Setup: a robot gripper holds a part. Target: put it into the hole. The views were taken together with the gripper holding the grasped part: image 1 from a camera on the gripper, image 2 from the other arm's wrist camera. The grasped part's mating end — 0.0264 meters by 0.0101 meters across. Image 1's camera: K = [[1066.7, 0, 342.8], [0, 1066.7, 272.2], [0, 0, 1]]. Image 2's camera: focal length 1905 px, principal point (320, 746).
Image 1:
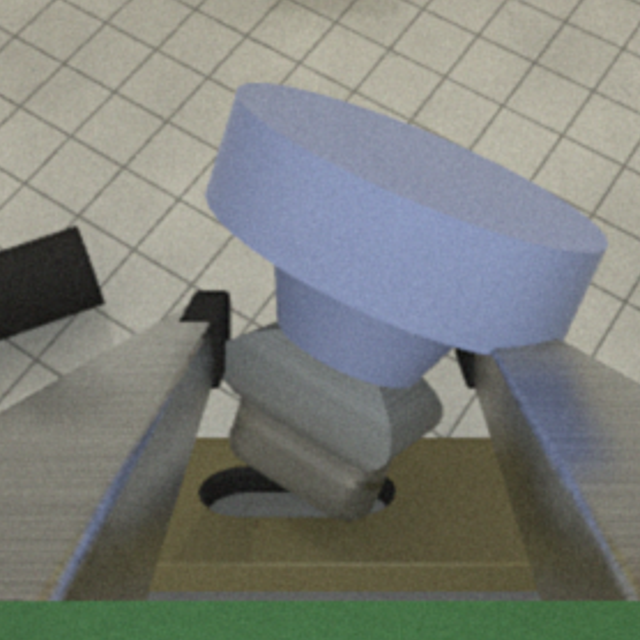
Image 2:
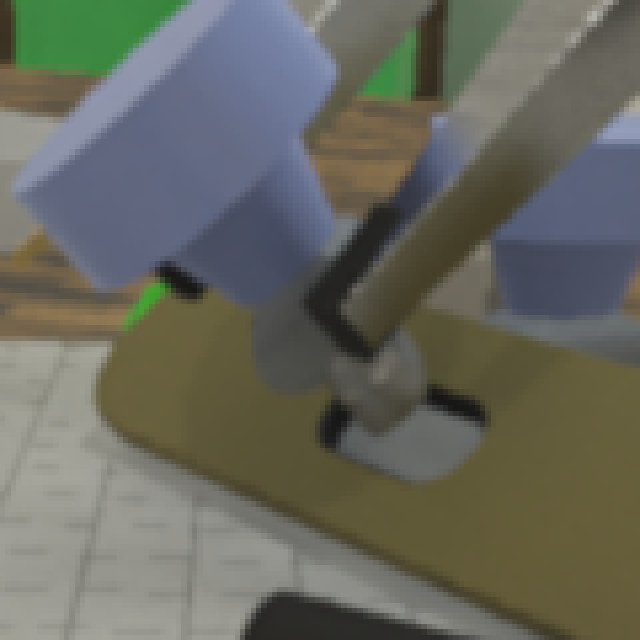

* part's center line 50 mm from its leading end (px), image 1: (406, 189)
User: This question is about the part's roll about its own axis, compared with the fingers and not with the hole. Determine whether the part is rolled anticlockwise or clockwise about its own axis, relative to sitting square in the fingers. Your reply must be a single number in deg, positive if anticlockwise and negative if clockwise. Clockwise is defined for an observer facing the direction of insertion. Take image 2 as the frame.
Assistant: -29.6
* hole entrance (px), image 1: (297, 490)
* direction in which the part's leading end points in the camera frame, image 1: [-0.33, 0.88, 0.34]
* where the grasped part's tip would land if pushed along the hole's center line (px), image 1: (297, 497)
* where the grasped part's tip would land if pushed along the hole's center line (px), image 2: (409, 412)
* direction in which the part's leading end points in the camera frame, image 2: [0.64, 0.67, 0.38]
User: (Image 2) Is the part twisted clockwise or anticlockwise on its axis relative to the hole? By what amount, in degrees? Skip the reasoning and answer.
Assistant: clockwise, 29.4°
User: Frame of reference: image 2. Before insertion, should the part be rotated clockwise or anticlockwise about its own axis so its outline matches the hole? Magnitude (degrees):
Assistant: anticlockwise, 29.4°
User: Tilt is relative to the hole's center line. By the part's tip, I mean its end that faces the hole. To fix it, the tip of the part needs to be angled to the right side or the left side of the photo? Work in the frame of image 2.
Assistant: It needs to be angled to the left side.
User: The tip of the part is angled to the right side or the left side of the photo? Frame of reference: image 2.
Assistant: It is angled to the right side.
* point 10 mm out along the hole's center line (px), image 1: (296, 435)
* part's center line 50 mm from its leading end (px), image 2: (155, 104)
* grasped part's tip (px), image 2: (396, 393)
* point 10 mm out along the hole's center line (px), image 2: (365, 375)
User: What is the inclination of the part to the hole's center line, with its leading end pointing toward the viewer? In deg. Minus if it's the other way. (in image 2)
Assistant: 18.2
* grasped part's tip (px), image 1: (297, 476)
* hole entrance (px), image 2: (399, 425)
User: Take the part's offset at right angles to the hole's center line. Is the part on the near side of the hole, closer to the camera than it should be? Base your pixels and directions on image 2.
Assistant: No
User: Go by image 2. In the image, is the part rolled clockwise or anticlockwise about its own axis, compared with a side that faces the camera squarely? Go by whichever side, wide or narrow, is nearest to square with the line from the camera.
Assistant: clockwise
